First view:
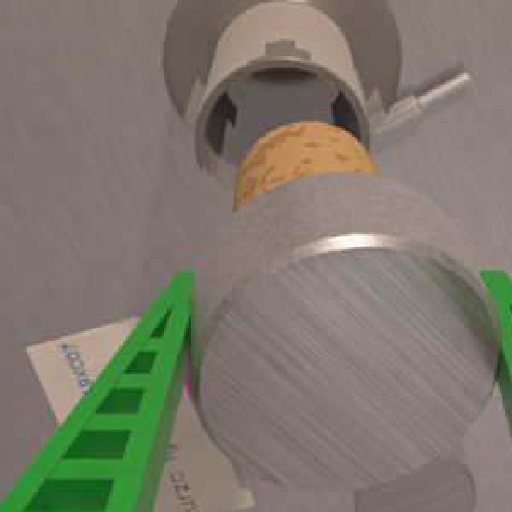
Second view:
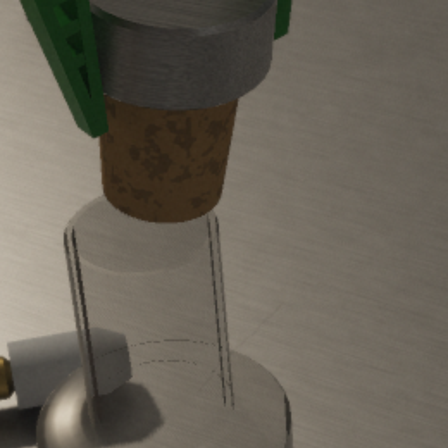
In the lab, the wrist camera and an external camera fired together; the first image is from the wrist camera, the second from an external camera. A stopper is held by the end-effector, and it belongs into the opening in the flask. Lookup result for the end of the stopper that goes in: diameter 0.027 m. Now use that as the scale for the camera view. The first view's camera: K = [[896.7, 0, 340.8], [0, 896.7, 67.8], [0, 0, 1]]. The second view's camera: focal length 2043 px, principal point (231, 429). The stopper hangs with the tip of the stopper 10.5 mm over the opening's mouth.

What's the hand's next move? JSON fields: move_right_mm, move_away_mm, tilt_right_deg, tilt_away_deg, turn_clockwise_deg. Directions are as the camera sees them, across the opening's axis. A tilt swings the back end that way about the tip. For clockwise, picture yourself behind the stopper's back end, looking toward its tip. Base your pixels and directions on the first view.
{"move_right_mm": -3.6, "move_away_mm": -3.8, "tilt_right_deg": -5, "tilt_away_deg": -5, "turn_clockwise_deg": 0}
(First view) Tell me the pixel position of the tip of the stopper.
(305, 185)
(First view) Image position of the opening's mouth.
(282, 142)
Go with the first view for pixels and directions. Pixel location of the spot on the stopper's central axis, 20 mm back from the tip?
(321, 252)
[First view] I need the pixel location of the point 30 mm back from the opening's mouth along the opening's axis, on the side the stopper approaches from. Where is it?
(282, 217)
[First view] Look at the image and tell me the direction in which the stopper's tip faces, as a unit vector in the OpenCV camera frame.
[-0.16, -0.37, 0.92]
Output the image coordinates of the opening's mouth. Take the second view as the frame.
(140, 230)
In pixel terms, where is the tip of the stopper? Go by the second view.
(162, 187)
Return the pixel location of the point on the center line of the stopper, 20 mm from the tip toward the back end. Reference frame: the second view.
(167, 100)
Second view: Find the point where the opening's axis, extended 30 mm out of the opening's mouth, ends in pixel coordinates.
(125, 101)
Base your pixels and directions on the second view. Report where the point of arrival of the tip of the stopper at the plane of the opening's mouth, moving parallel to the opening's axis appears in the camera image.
(166, 230)
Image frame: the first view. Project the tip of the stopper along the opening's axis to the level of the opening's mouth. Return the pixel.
(304, 161)
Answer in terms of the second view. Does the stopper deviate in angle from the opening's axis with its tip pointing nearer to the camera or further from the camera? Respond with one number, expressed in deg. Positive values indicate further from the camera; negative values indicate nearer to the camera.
1.5
